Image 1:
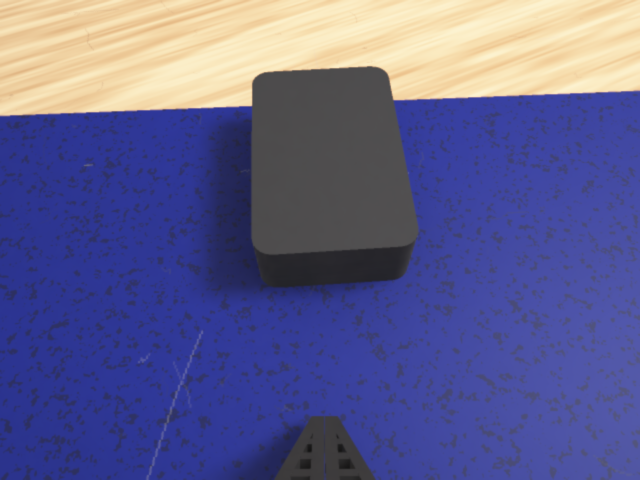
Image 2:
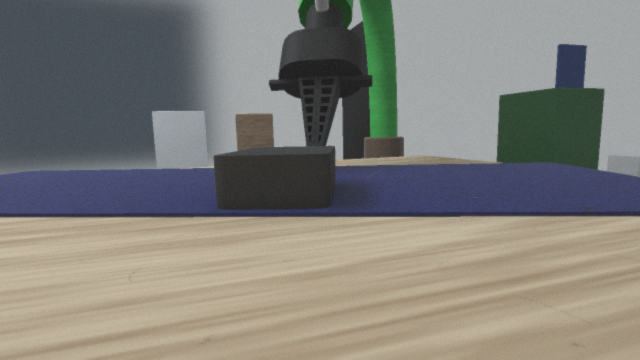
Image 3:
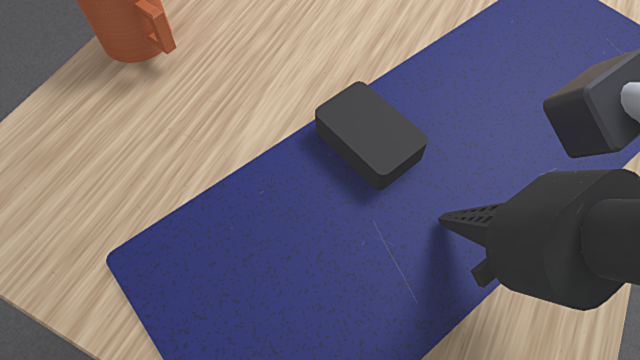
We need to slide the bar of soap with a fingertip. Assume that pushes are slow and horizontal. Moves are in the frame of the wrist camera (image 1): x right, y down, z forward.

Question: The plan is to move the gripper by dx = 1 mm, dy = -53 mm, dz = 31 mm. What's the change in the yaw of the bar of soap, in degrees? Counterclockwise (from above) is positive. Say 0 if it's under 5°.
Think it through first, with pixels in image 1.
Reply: The push goes from (324, 427) to (326, 259).
In image 1, it goes mostly up.
The center of mass is at (327, 170). Projected to the push's height, it's at (327, 182).
The push's line passes through the center of mass.
Pushing up, through the center of mass, slides it with almost no turn.
Answer: 0

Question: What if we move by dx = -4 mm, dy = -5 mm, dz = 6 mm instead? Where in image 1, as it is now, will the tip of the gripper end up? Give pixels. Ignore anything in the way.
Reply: (313, 404)

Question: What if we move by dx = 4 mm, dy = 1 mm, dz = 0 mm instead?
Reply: (335, 429)

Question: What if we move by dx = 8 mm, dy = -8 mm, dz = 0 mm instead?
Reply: (350, 401)

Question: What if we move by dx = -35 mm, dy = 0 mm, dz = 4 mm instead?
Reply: (216, 422)
